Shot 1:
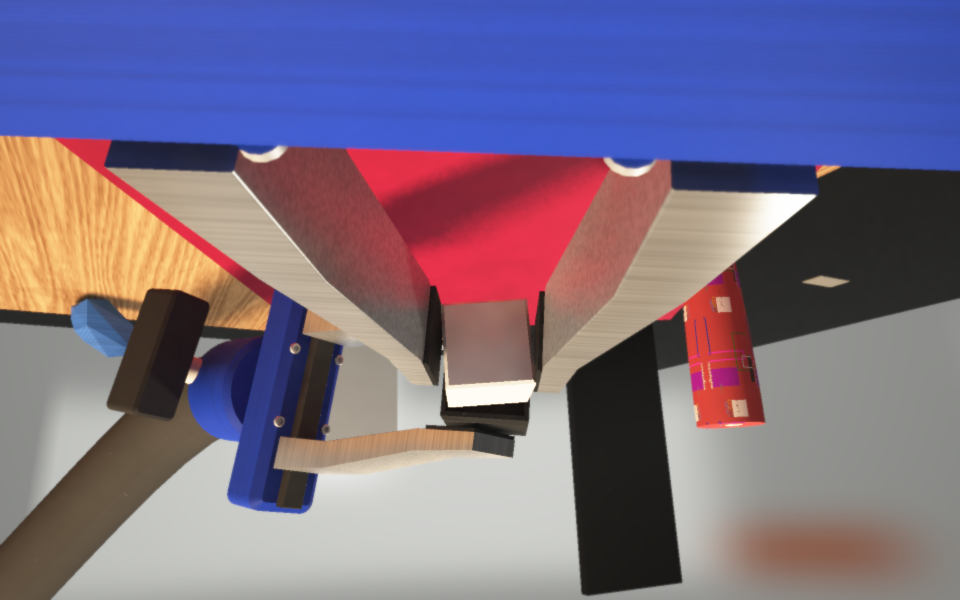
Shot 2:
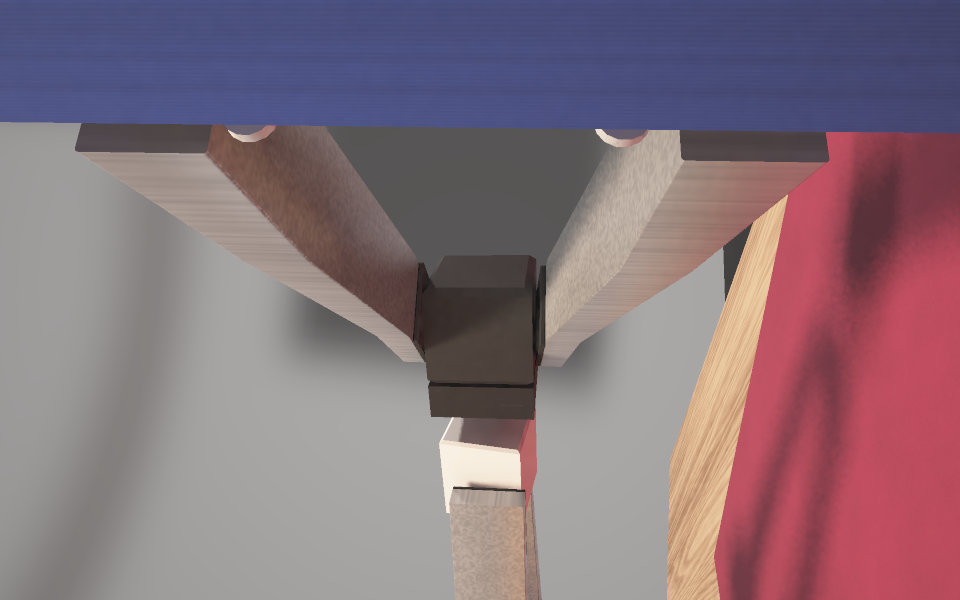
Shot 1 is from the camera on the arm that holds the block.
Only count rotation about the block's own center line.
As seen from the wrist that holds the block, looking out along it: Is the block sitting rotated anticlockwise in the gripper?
Yes
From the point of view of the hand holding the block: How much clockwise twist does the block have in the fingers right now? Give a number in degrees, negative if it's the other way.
-8
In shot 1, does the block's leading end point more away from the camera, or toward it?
Away
